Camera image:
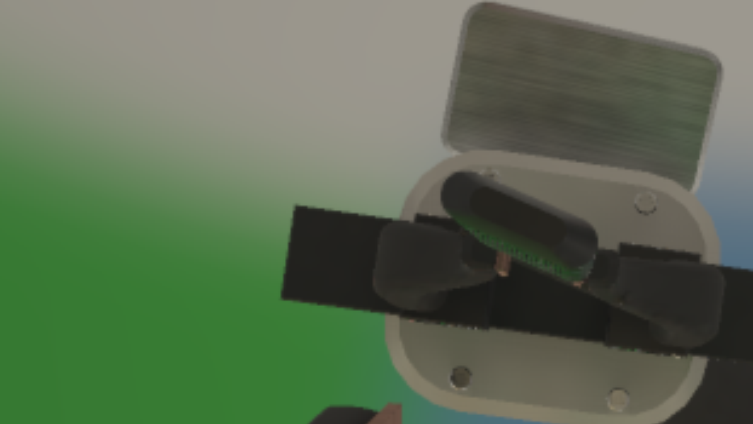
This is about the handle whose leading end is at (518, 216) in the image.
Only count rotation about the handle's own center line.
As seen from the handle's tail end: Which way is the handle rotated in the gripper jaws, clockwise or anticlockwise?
Anticlockwise

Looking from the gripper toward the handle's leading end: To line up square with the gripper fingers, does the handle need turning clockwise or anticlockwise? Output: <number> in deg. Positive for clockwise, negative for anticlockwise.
16

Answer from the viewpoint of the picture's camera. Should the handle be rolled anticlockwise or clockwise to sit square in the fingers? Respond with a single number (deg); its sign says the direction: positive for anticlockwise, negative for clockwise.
16

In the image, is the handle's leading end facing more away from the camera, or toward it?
Toward
